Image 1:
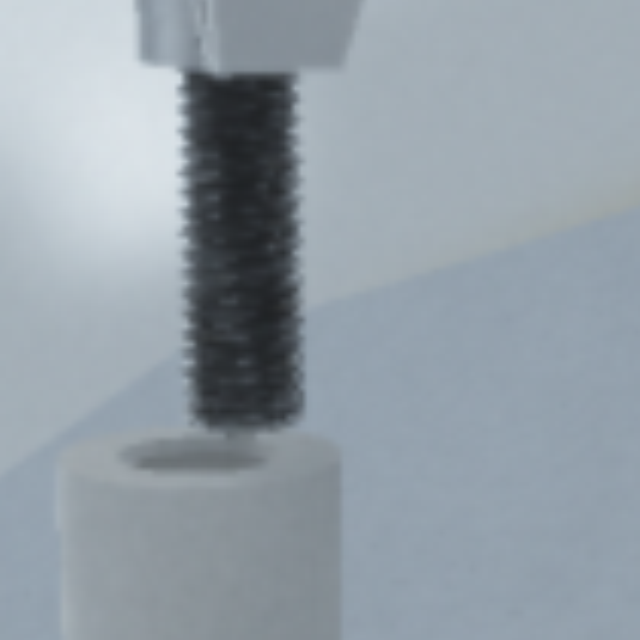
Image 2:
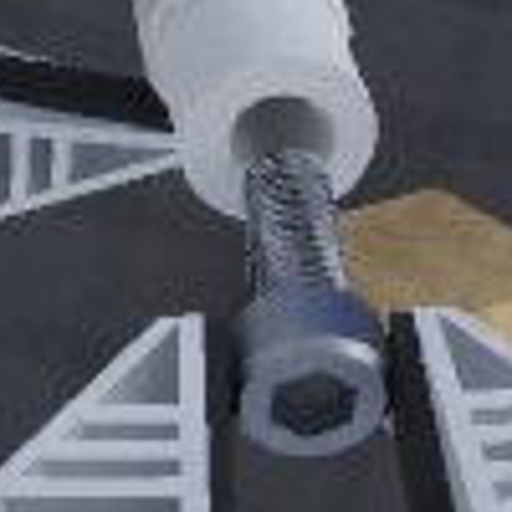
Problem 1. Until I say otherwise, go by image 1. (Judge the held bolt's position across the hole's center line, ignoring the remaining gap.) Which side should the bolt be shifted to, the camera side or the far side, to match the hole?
The camera side, 0.9 mm.

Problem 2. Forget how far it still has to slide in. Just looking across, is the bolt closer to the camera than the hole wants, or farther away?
farther away

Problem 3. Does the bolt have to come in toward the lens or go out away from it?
in

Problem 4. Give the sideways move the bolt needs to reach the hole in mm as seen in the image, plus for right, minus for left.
-2.8 mm

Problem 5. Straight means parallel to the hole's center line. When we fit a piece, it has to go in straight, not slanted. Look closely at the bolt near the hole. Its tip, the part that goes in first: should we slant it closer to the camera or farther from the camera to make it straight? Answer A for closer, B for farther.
A
